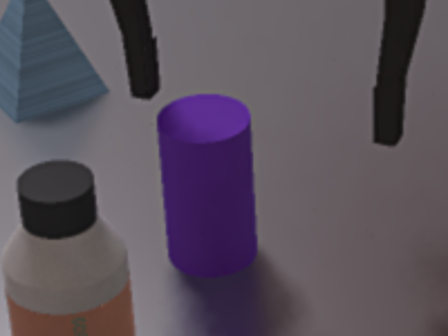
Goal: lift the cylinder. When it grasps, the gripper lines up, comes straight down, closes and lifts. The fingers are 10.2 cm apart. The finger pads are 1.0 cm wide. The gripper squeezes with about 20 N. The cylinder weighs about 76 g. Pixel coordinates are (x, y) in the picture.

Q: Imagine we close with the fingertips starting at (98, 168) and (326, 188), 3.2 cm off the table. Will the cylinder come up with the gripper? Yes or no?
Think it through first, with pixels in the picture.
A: Way in: clear.
The fingers overlap it by 3.7 cm from their tips.
Width at the pads: 3.7 cm
Once gripped, the pads press on it about 15° from head-on.
Weight: about 76 g
Center of mass: (208, 186), 1.0 cm horizontally from the middle of where it's gripped
The pads can hold that.
Answer: Yes
